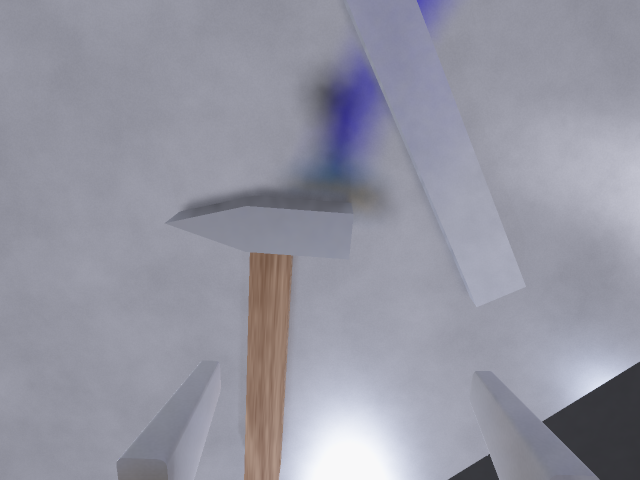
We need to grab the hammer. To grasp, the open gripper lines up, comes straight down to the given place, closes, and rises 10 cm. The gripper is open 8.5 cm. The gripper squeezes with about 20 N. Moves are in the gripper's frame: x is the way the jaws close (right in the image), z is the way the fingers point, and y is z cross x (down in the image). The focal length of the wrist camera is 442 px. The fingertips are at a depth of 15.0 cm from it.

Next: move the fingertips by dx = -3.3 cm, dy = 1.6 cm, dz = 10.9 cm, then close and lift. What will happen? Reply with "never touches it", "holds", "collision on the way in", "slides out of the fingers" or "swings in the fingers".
holds

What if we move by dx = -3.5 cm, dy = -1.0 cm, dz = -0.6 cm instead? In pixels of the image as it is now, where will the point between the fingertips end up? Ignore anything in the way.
[239, 362]

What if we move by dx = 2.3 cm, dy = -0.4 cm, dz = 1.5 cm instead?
[406, 348]

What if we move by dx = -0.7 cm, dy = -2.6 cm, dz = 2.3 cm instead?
[327, 282]

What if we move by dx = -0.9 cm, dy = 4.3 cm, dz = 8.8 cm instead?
[318, 349]

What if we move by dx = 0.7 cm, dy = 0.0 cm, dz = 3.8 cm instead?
[357, 326]

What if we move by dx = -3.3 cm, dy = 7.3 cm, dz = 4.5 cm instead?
[267, 449]

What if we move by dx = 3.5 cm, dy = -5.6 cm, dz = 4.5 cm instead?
[436, 194]

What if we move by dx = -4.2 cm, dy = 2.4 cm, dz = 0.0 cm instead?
[224, 434]
